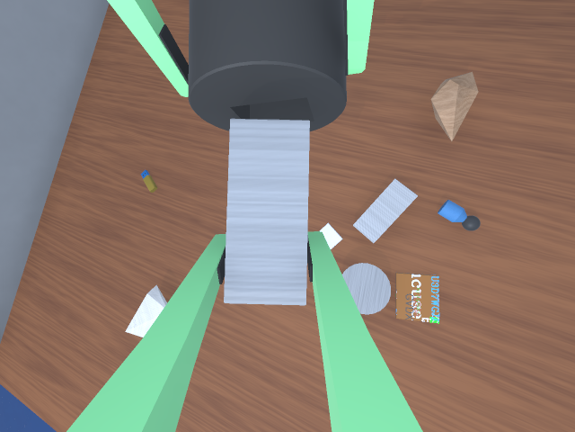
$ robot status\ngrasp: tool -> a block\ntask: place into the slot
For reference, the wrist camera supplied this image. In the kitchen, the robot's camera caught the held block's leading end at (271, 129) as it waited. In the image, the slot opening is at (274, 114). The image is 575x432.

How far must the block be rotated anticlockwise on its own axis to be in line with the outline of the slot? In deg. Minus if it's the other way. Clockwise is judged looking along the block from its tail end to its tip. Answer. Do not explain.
12.6

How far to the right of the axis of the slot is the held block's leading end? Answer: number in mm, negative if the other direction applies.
-1

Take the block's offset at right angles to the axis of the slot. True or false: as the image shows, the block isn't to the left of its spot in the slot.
False

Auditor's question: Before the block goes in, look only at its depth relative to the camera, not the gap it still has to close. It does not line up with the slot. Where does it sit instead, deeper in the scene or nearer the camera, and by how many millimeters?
Nearer the camera, 5 mm

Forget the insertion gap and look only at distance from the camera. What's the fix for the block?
Move it away from the camera.

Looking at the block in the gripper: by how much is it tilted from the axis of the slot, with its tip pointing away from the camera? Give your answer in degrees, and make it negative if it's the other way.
-0.7
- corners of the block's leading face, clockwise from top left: (231, 118), (308, 120), (305, 138), (241, 136)
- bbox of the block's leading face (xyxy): [231, 118, 308, 138]
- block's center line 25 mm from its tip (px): (270, 183)
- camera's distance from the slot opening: 13.7 cm
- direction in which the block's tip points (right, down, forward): [0.02, -1.00, 0.05]
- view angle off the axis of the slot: 65.9°
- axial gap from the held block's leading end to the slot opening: 9 mm
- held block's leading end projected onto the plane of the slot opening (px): (271, 110)
